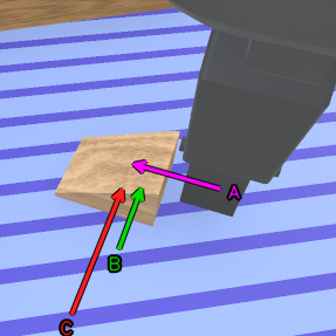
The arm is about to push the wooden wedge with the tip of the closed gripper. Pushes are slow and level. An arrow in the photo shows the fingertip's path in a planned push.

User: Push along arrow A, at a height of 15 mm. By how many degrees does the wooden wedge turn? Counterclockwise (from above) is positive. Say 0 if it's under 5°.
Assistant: 0
